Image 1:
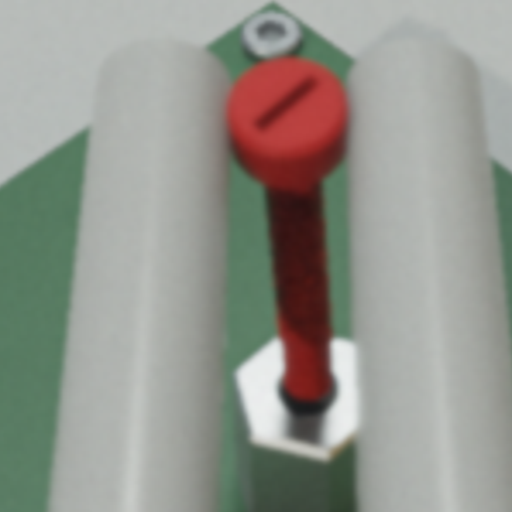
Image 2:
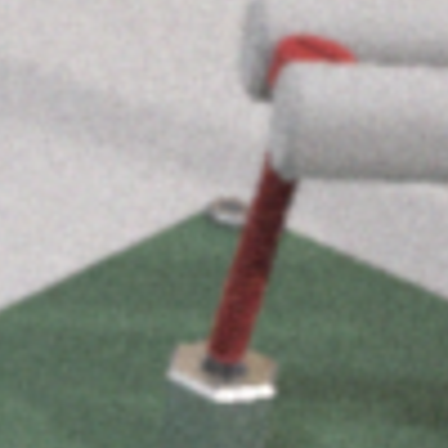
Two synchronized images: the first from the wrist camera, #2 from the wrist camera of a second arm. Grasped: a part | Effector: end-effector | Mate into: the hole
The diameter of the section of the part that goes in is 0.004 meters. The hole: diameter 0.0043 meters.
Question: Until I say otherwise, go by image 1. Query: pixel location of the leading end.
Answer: (309, 376)

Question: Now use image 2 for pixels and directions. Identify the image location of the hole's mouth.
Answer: (223, 366)

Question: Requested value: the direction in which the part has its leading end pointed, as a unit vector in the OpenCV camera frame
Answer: [-0.19, 0.83, 0.52]

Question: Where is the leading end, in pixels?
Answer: (225, 353)

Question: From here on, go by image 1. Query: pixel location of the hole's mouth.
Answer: (308, 388)

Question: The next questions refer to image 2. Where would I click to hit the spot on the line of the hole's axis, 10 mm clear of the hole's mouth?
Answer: (237, 276)

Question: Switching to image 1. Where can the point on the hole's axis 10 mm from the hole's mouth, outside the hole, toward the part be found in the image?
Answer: (308, 302)

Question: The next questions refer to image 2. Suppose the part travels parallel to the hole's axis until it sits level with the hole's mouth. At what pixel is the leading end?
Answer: (223, 366)

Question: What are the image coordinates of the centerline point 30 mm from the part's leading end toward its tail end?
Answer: (309, 82)

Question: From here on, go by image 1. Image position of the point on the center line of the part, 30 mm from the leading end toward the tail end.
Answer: (289, 133)

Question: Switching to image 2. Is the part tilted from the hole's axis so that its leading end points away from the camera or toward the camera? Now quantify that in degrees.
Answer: Away, 1°

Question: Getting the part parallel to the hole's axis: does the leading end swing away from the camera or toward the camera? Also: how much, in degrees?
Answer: Toward, 1°

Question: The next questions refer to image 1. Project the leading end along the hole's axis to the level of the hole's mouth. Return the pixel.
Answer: (308, 388)
